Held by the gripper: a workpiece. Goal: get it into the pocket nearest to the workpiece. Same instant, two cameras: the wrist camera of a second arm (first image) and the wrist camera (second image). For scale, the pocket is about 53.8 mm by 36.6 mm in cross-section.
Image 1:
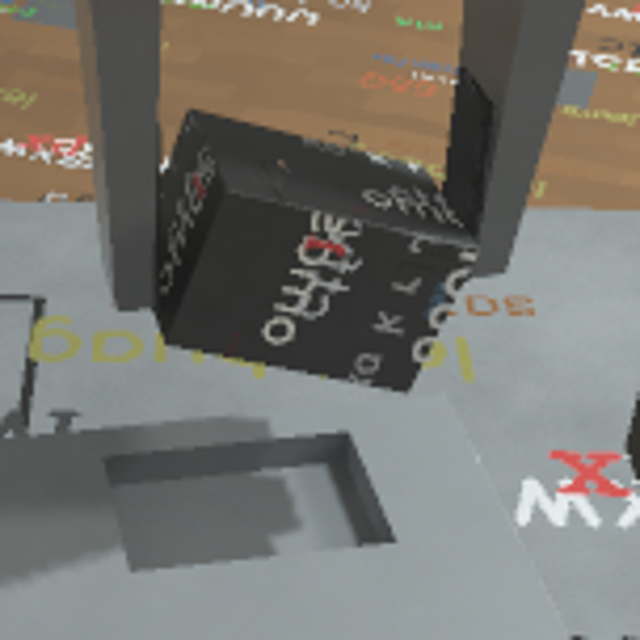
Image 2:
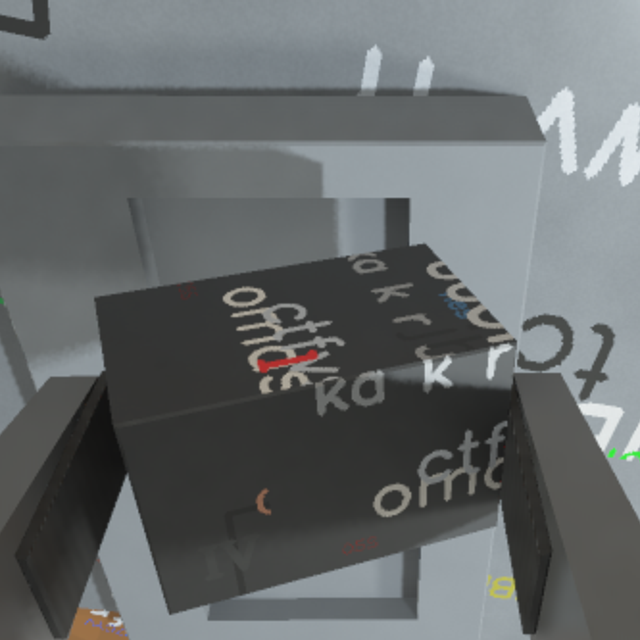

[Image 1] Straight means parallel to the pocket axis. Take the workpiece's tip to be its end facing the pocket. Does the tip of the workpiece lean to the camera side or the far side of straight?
It leans to the camera side, by 7°.
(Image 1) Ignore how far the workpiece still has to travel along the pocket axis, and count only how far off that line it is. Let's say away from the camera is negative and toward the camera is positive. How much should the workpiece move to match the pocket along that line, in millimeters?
+7.8 mm
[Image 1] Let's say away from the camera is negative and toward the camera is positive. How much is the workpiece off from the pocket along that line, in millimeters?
-7.8 mm
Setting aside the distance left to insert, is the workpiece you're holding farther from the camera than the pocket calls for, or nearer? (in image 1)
Farther
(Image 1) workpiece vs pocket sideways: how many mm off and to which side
2.7 mm, right
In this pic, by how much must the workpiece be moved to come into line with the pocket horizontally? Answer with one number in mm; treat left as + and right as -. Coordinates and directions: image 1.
+2.7 mm
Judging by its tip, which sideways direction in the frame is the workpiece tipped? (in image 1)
Left
